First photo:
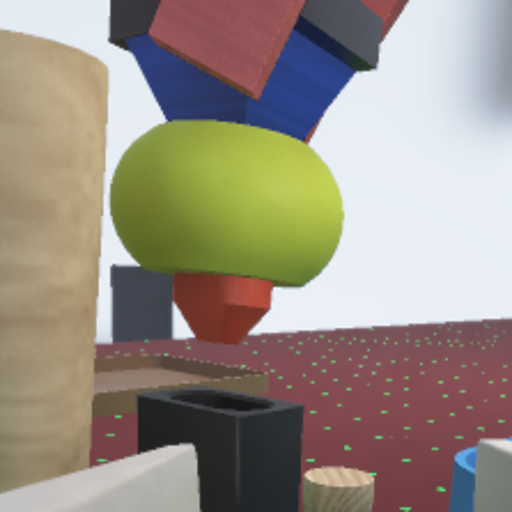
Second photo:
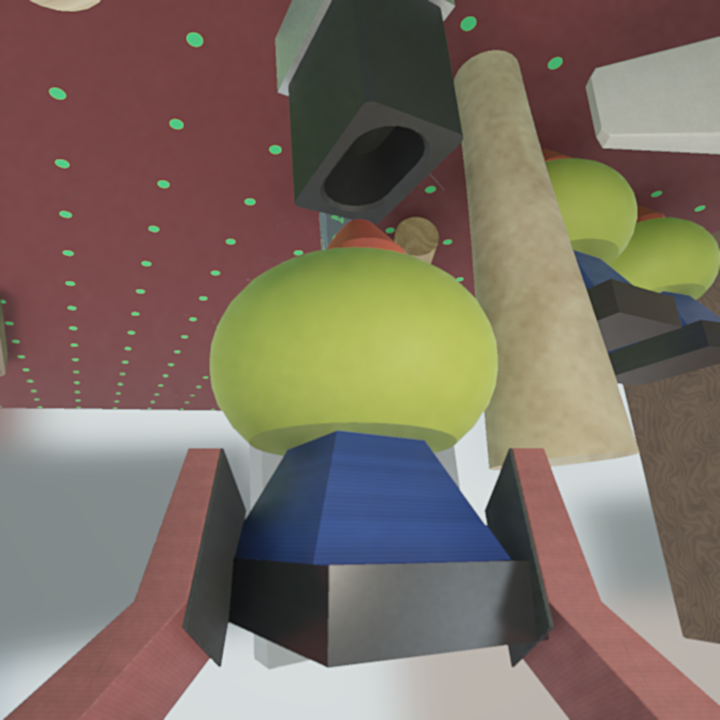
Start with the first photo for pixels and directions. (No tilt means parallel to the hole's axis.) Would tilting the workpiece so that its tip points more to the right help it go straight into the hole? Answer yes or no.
yes

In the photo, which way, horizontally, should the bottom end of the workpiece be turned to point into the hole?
Right

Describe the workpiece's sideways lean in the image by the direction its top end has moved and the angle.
Right, 4°

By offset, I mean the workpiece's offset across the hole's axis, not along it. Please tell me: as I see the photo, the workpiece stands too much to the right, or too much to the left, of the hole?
Too much to the left

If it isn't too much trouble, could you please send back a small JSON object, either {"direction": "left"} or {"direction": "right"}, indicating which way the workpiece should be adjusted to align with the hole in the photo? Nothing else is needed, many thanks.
{"direction": "right"}

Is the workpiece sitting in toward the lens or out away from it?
out

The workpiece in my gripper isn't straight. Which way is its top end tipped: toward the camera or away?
Away from the camera.
